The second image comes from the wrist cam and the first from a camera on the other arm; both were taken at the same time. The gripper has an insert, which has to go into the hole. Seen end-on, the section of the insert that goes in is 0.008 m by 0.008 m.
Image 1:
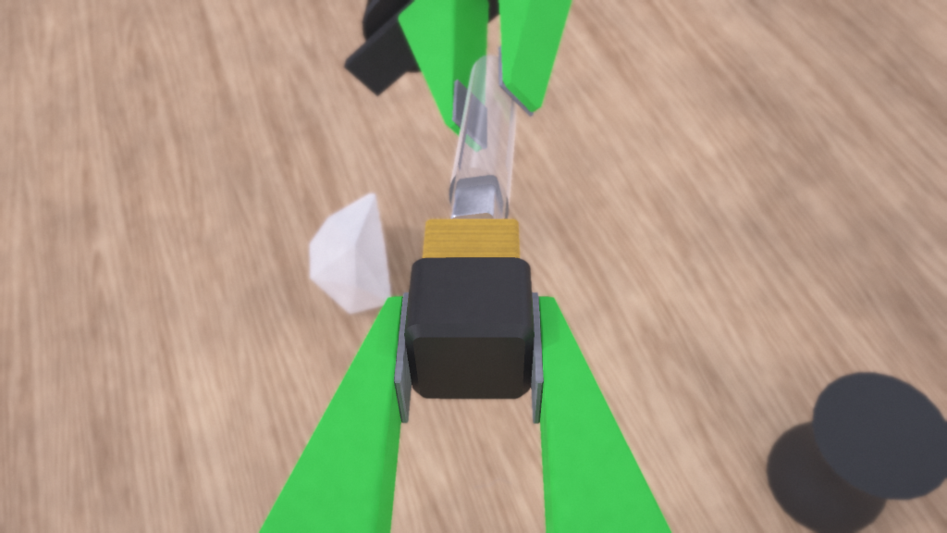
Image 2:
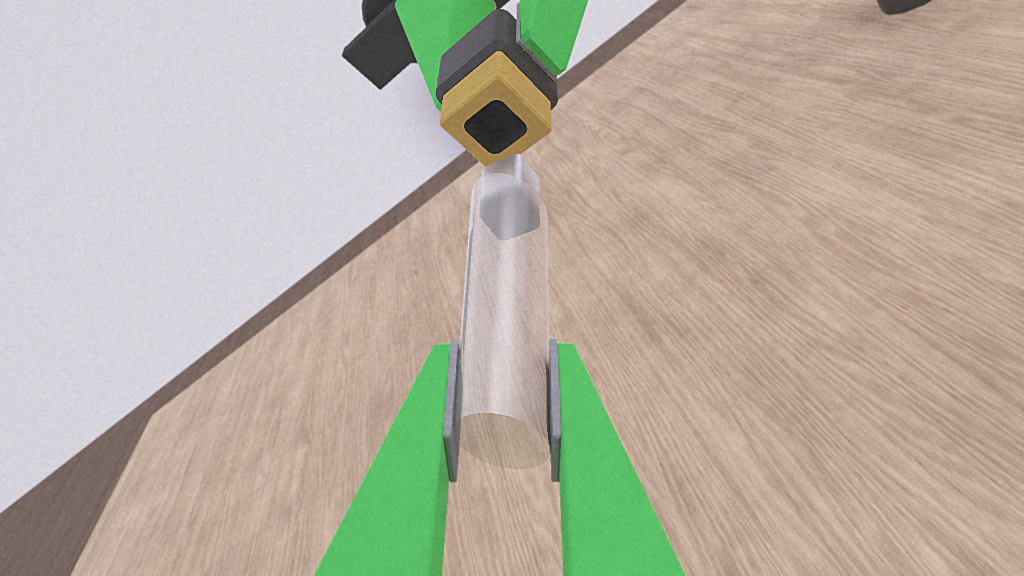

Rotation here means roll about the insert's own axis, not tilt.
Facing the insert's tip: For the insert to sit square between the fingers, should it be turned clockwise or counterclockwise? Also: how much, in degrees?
counterclockwise, 29.0°
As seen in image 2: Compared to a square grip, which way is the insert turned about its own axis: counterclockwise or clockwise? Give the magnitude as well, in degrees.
counterclockwise, 29.0°
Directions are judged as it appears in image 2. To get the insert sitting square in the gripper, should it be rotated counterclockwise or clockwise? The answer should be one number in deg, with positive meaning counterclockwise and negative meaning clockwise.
-29.0
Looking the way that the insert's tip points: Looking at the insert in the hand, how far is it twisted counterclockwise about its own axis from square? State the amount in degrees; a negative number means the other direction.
29.0
